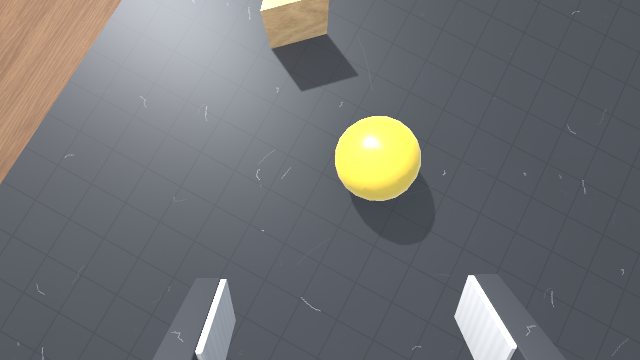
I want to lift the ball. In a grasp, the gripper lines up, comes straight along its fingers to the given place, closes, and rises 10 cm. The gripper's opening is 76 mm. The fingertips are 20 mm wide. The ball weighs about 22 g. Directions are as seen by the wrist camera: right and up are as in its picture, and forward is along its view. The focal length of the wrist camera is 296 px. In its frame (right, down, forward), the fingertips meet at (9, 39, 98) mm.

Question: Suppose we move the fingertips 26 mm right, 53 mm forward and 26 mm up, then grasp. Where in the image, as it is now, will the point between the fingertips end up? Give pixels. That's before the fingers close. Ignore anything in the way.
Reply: (389, 205)

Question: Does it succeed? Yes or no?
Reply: No

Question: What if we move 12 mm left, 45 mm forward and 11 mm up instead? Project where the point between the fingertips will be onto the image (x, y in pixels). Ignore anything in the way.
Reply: (313, 237)

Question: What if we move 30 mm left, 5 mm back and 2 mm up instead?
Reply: (254, 298)

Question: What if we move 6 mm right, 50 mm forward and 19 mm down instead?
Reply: (349, 295)

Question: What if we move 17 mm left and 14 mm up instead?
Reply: (294, 257)

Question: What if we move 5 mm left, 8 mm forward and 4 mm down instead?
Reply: (332, 300)
